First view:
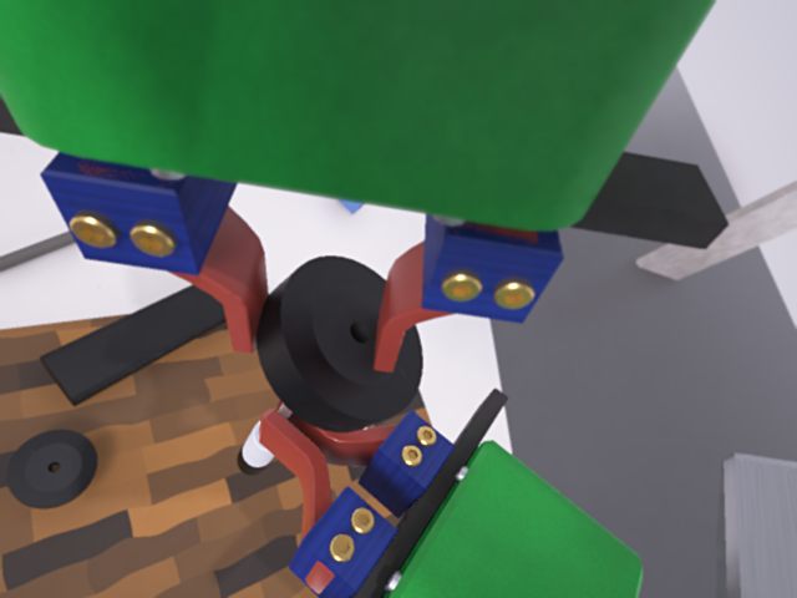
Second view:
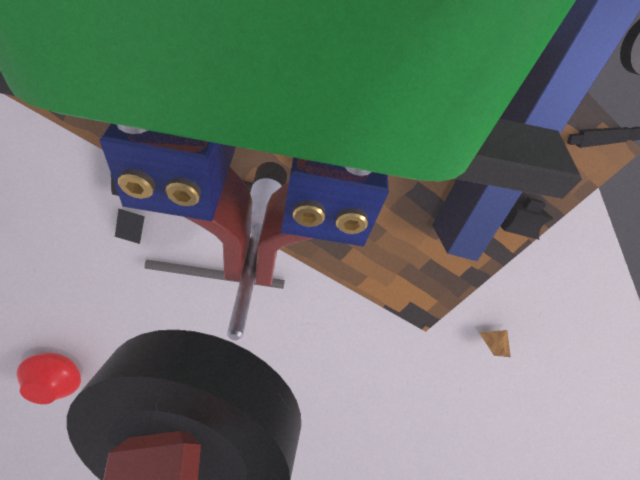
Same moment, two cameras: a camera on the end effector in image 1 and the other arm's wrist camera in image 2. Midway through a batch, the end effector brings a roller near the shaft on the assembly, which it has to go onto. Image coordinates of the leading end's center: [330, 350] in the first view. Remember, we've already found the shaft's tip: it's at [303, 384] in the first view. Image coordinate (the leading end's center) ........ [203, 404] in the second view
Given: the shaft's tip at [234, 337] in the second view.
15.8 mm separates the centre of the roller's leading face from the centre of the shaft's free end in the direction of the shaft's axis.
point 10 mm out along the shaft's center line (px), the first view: [314, 367]
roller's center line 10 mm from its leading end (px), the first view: [356, 334]
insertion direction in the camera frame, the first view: [-0.42, 0.54, 0.73]
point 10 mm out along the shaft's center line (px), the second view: [224, 379]
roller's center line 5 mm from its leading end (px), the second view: [192, 427]
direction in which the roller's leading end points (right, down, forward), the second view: [0.14, -0.46, 0.88]
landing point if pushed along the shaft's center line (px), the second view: [221, 335]
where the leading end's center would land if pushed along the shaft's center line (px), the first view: [311, 378]

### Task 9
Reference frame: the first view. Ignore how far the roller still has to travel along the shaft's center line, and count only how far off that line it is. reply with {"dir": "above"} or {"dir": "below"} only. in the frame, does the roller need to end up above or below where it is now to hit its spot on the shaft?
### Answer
{"dir": "below"}

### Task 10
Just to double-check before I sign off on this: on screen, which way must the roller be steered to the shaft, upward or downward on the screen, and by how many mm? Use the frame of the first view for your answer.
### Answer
Downward, 2.1 mm

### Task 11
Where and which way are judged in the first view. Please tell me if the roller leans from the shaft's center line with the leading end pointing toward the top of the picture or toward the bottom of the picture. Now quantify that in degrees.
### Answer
up, 1.4°

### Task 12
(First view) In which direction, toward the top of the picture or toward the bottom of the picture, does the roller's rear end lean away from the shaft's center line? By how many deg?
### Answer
down, 1.4°

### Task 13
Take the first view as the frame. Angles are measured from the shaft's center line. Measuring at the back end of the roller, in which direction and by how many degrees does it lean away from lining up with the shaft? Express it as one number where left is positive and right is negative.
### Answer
-16.2°

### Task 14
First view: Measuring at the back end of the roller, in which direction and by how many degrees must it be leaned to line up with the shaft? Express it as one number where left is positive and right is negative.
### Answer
+16.2°

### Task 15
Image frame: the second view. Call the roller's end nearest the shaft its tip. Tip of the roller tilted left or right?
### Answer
Right

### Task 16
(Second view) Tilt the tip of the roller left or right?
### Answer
Left
